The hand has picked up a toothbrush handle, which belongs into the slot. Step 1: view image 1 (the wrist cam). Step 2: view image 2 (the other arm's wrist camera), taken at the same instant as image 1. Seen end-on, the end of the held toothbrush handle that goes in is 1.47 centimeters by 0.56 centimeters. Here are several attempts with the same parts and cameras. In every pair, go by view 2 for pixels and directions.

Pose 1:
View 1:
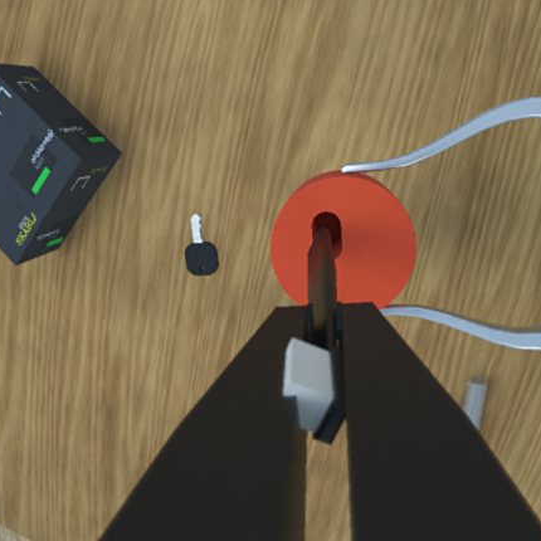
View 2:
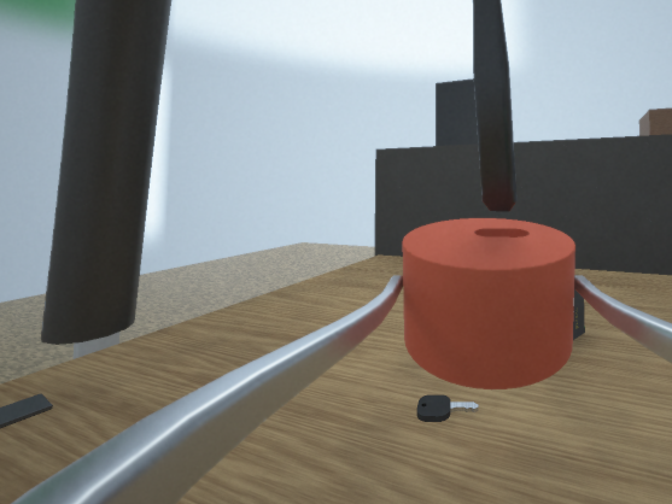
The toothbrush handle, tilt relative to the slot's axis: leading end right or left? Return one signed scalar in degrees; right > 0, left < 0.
4
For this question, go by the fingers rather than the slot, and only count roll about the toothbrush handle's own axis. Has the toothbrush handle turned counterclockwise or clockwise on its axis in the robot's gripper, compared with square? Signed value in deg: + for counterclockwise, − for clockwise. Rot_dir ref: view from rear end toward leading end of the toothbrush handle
-28
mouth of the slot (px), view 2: [501, 232]

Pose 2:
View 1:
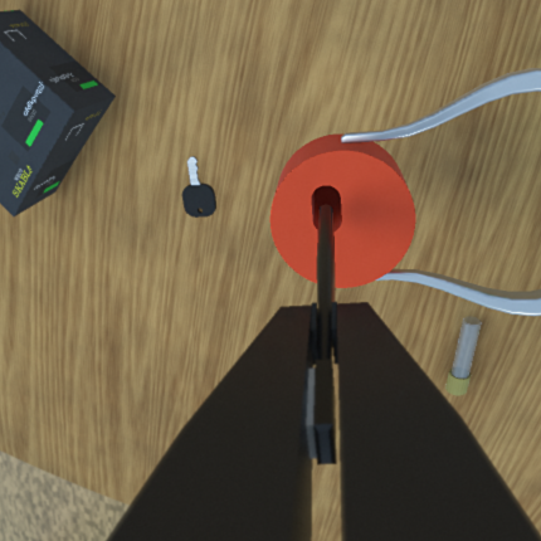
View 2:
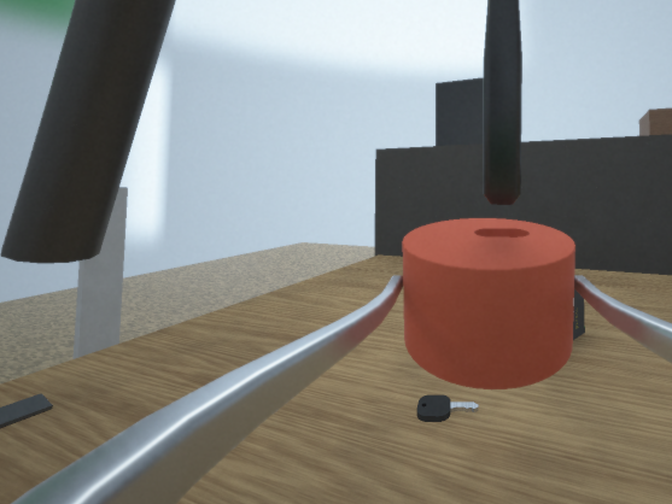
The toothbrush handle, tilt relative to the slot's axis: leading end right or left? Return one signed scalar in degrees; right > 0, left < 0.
0
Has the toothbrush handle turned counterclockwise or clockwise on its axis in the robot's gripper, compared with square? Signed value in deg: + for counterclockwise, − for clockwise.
0
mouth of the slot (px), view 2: [501, 232]

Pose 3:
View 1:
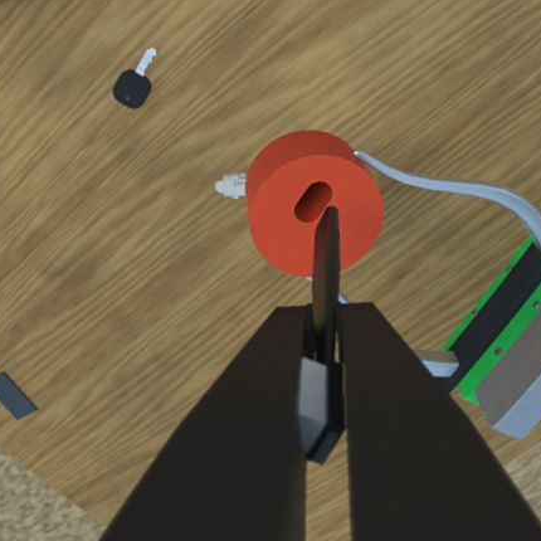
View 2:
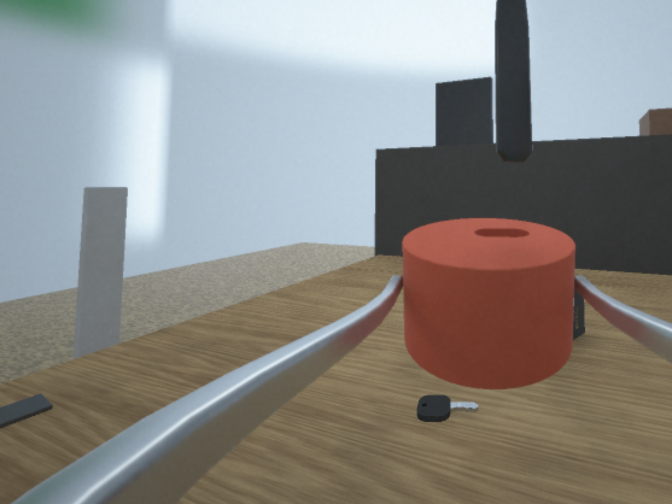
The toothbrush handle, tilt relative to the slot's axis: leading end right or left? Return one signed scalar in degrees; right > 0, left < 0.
1
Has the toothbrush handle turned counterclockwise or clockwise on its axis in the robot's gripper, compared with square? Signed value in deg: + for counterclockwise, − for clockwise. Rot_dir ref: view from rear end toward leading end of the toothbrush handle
-28
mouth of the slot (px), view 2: [501, 232]

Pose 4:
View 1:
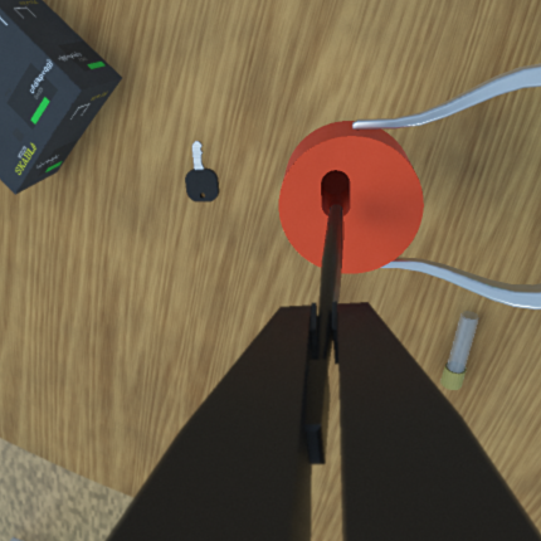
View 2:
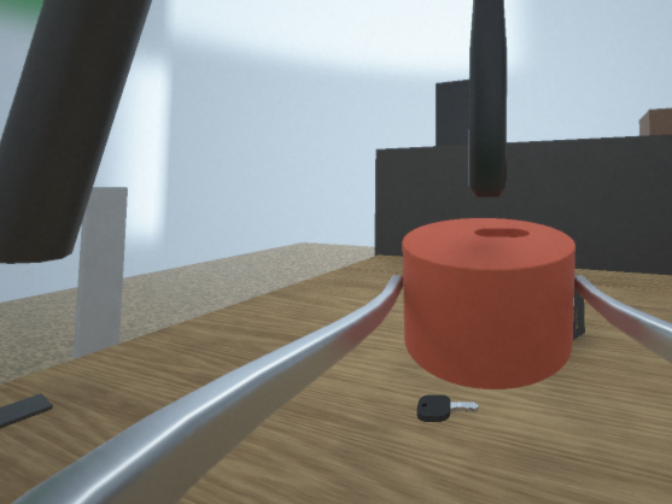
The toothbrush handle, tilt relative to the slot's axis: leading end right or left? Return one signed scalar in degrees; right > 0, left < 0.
0
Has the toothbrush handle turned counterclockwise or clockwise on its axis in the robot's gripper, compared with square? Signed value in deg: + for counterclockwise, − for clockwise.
0
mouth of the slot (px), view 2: [501, 232]

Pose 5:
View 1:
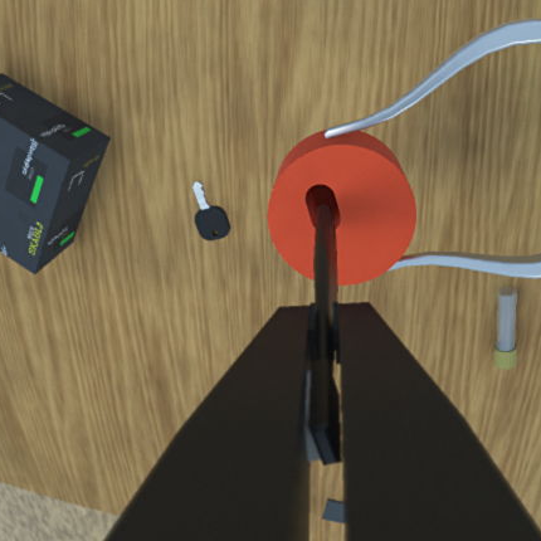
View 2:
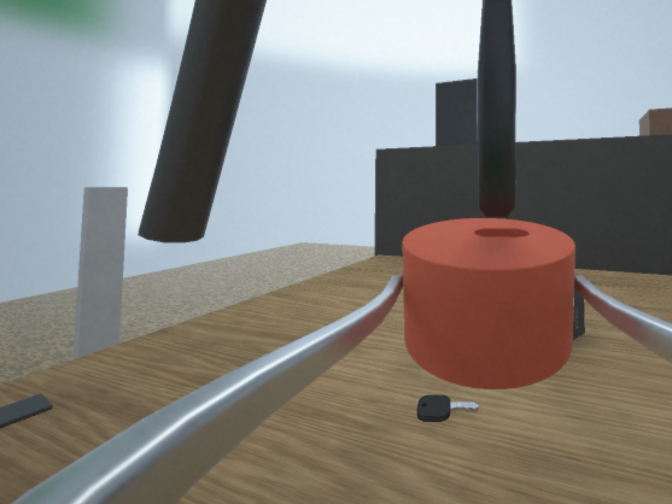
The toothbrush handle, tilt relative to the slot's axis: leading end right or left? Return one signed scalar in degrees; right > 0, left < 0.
0
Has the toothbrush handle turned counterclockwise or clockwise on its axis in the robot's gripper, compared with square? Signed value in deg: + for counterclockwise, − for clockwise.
12
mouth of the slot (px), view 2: [501, 232]
